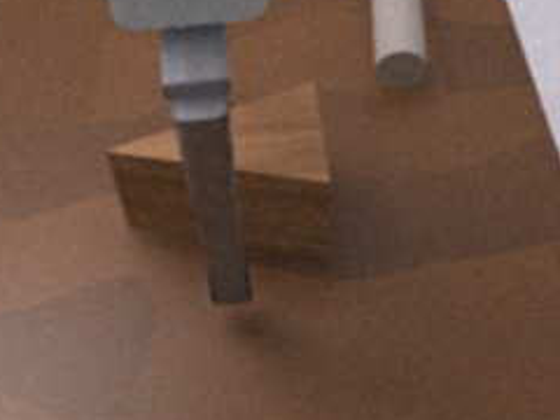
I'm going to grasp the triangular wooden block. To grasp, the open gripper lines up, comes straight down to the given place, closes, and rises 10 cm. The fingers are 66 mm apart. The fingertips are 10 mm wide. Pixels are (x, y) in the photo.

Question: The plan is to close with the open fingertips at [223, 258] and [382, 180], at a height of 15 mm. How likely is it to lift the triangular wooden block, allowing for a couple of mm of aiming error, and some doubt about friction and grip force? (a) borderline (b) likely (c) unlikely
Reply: a
